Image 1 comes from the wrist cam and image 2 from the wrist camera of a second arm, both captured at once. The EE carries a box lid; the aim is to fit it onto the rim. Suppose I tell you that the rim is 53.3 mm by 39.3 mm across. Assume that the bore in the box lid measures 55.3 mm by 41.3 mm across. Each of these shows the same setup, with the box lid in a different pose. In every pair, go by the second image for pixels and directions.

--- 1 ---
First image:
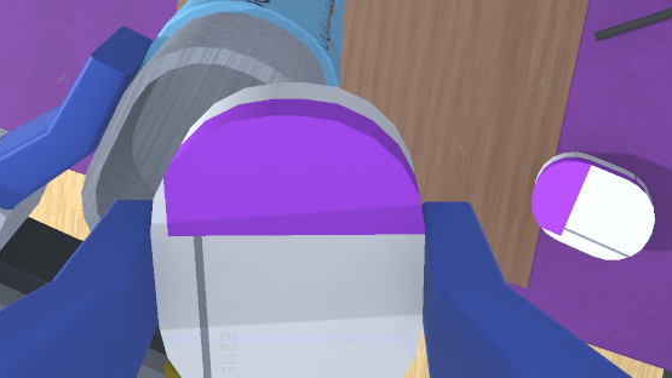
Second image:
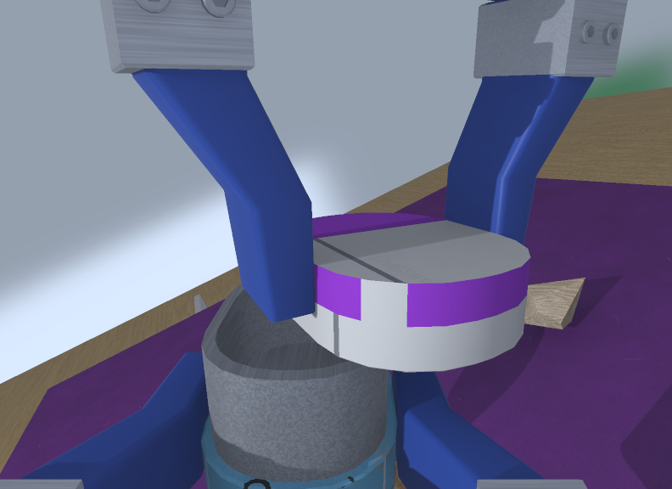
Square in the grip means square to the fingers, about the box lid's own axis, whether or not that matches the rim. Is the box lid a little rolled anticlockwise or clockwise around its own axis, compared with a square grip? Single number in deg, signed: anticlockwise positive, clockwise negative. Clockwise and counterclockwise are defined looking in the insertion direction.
0

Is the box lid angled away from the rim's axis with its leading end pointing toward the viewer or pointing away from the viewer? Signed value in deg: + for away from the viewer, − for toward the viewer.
-3
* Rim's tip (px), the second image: (301, 312)
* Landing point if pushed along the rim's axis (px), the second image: (390, 312)

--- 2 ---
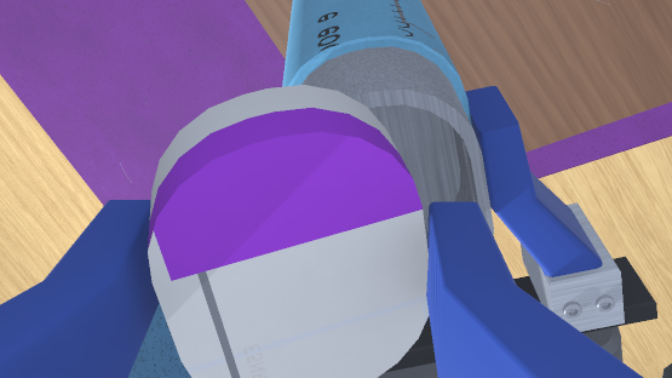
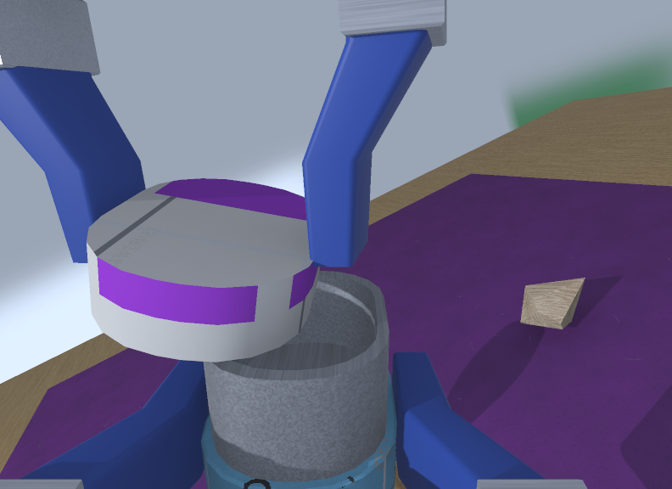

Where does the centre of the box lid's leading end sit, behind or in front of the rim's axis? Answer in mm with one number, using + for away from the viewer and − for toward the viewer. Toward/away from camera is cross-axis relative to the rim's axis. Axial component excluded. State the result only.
+10.0

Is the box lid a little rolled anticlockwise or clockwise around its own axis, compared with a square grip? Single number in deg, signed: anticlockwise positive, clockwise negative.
+8

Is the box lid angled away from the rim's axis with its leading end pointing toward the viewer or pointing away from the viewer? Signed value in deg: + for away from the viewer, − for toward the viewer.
+8
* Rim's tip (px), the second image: (301, 312)
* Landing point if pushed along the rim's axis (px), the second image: (222, 301)

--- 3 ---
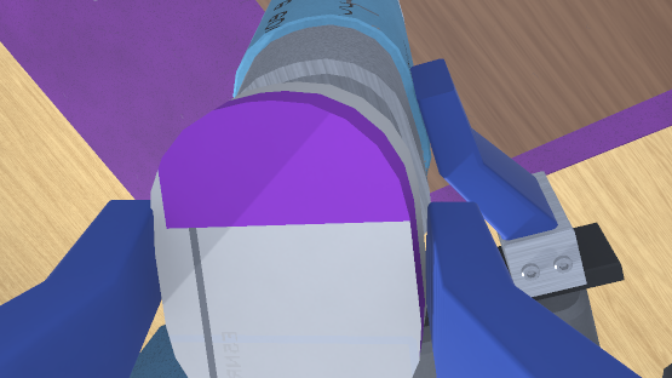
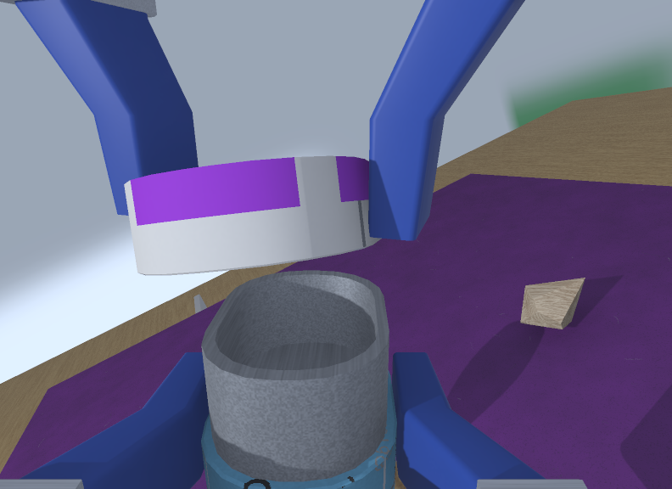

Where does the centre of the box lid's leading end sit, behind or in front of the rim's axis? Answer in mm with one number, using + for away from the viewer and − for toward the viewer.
-1.3

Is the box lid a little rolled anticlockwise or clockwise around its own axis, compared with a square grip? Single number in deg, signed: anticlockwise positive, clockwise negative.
+7

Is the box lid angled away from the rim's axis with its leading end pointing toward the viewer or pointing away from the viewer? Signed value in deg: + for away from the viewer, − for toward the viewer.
-14
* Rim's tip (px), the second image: (301, 312)
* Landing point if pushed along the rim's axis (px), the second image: (280, 316)

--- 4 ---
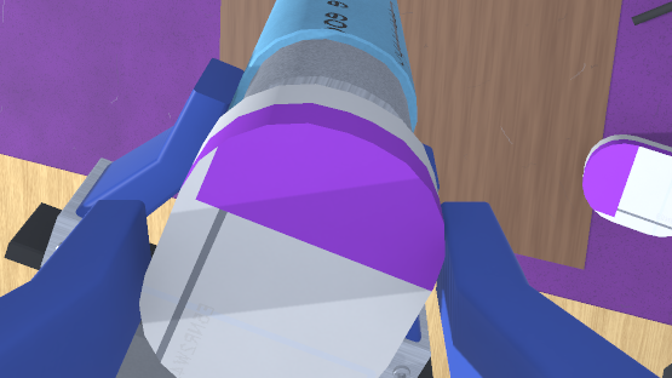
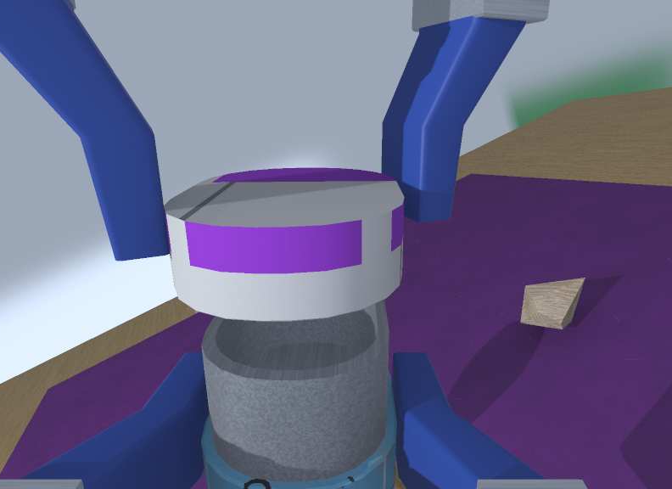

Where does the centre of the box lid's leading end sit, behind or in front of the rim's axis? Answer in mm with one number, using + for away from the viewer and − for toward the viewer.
+0.5

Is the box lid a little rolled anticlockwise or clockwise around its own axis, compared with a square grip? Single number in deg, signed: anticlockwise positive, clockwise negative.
-24

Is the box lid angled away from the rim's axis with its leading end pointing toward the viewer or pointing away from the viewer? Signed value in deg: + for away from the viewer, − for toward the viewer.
0
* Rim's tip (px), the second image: (301, 312)
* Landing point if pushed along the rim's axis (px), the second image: (298, 311)
